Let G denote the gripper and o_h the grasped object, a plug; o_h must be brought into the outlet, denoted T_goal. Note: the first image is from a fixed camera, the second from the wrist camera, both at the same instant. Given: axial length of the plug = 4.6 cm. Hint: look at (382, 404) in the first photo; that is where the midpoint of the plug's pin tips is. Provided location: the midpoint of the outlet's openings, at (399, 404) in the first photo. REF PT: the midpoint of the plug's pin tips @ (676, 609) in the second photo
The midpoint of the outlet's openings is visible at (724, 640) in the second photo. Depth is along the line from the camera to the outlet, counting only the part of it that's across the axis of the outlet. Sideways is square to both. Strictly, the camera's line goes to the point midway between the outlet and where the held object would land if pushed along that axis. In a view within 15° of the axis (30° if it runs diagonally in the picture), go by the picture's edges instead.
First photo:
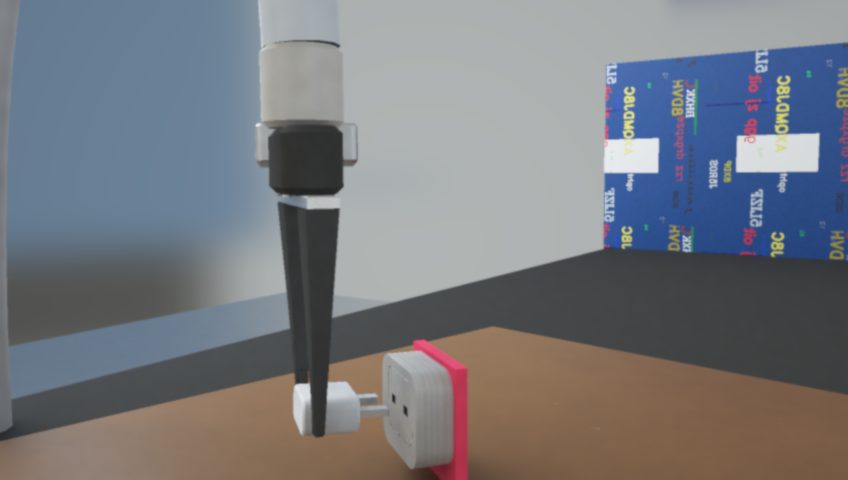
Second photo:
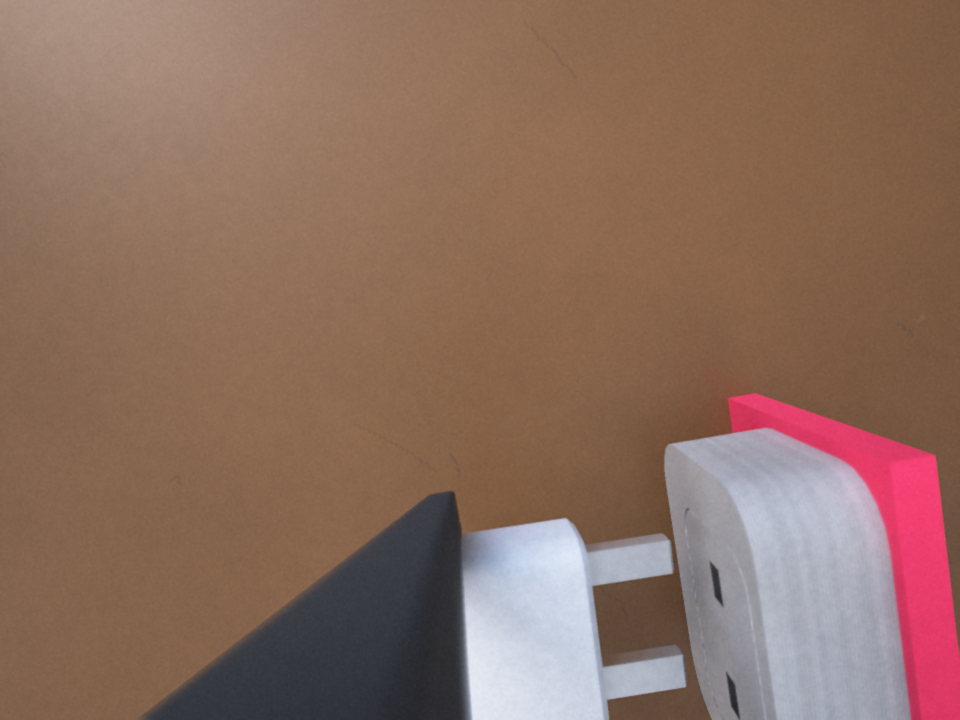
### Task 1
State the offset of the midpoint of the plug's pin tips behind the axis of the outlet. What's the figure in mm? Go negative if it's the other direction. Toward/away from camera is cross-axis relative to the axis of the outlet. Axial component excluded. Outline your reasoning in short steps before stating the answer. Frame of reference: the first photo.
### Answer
The first photo: tip at (382, 404), outlet at (399, 404)
The second photo: tip at (676, 609), outlet at (724, 640)
Let g be the gap along the axis, d the offset away from the first photo's camera, and s the offset downward in the first photo
s ≈ -1.2 mm
In the first photo it looks 9.4 mm out along the axis: 0.96 g + 0.28 d = 9.4
In the second photo it looks -6.6 mm across the axis (down is positive): -0.98 d - 0.17 s = -6.6
Solving: g = 7.8 mm, d = 6.9 mm
=> 6.9
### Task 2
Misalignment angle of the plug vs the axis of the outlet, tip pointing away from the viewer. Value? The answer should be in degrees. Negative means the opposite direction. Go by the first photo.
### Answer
-1
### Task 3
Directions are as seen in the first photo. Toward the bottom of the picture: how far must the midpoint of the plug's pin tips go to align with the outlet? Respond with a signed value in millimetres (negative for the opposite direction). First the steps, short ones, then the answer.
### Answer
Tip at (382, 404), outlet at (399, 404)
Gap along the axis ≈ 7.8 mm
Pushed straight in, it lands at (395, 402)
Its miss has a component of 2.3 px toward the top of the picture
Scale that way ≈ 1.86 px/mm
Offset = 2.3 / 1.86 = 1.2 mm
=> 1.2
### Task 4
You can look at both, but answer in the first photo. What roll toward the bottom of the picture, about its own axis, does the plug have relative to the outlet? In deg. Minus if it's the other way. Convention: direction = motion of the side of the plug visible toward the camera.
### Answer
0
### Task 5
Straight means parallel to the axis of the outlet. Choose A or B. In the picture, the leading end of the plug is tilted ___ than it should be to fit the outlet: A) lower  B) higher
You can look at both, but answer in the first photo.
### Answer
A
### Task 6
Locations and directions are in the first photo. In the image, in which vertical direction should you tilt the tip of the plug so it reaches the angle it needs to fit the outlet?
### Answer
Up
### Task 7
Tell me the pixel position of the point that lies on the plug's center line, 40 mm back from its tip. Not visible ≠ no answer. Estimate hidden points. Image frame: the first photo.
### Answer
(309, 408)
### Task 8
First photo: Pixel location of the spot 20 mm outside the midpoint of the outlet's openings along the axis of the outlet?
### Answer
(364, 408)
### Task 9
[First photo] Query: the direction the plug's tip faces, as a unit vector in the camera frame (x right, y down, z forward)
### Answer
[0.95, 0.01, 0.30]
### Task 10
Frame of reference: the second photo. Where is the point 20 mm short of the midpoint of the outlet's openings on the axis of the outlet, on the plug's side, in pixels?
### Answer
(618, 657)
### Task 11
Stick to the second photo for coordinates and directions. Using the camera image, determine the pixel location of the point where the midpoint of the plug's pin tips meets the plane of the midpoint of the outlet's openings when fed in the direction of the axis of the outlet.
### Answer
(717, 602)
